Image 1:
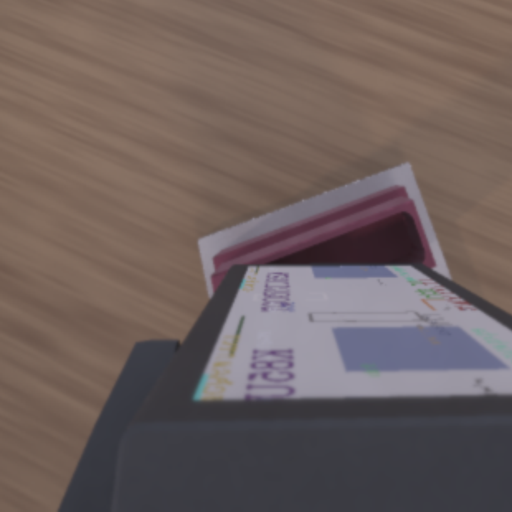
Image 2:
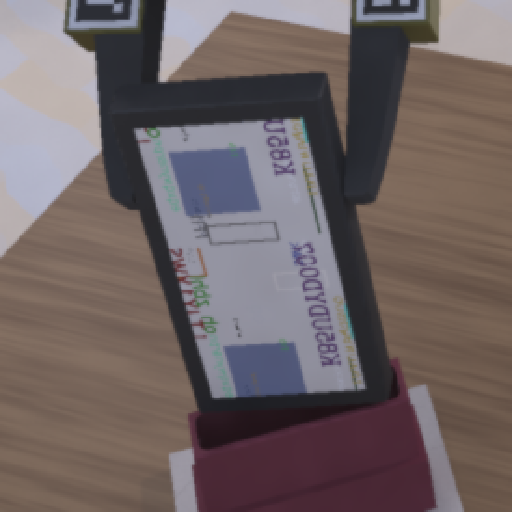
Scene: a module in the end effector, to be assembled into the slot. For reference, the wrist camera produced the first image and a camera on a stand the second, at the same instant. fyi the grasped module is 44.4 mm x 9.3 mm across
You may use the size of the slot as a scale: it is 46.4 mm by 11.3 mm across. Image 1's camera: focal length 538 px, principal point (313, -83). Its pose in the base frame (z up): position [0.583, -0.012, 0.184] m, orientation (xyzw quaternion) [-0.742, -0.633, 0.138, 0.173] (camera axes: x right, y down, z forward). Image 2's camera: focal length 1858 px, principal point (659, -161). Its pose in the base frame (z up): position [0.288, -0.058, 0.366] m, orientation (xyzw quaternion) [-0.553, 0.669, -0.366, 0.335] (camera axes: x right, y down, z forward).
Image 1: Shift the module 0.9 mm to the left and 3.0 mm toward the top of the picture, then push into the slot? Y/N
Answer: No. Swing the module's rear end 2° to the left, pivoting on its tip. Turn it 18° anticlockwise, as seen from its rear end. Then make that move, and guide it straight in.
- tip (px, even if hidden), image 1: (328, 288)
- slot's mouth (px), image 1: (324, 271)
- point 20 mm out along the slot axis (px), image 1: (327, 288)
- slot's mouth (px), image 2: (298, 406)
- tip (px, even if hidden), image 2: (296, 393)
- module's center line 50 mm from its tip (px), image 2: (254, 233)
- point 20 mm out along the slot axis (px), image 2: (286, 343)
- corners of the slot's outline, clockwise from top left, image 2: (194, 415), (393, 362), (402, 396), (199, 451)
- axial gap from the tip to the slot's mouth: 1.0 mm
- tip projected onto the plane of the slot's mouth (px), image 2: (297, 396)
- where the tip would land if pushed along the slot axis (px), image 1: (328, 287)
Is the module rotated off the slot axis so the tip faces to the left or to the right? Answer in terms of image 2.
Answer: right
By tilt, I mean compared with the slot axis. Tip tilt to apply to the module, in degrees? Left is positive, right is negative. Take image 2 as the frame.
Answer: +2°
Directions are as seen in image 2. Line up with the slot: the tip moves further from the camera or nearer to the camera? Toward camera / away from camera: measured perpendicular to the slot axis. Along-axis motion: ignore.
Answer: nearer
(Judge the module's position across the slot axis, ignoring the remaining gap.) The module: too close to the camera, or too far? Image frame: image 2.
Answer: Too far
